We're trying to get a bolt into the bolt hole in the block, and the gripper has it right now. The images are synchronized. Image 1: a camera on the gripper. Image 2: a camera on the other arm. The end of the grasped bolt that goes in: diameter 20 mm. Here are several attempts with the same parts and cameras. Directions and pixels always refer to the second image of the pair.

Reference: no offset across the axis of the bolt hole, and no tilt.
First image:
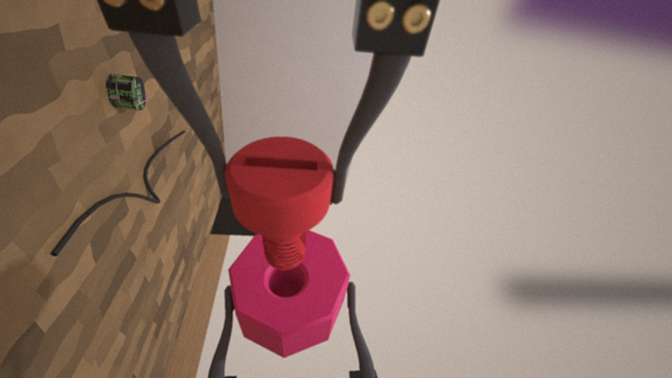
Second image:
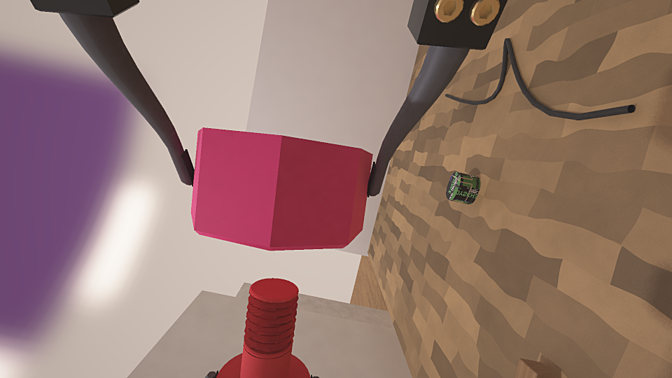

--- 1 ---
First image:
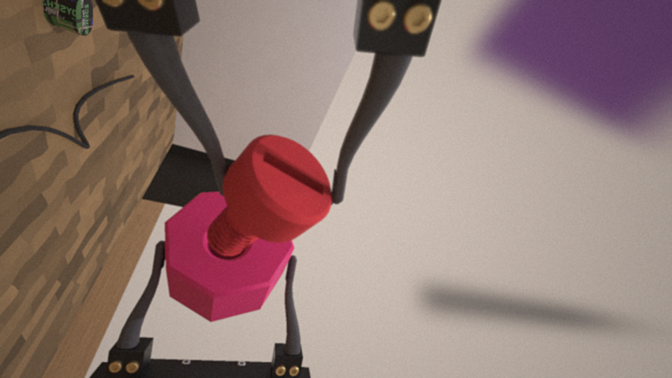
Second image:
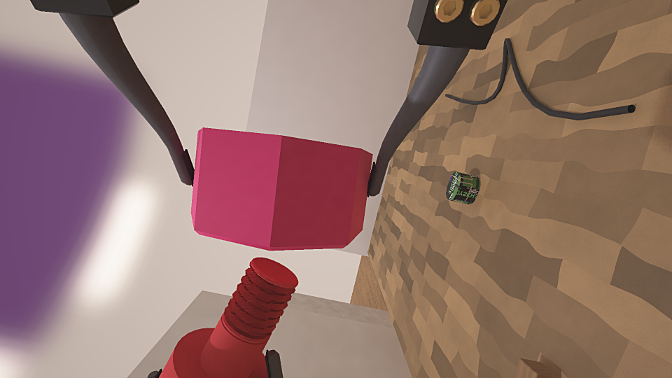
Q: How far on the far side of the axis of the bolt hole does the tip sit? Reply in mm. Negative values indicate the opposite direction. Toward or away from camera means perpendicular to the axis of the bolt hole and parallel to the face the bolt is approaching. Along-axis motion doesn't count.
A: -7
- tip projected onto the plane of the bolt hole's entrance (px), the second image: [280, 232]
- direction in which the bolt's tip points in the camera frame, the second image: [0.47, -0.88, 0.00]
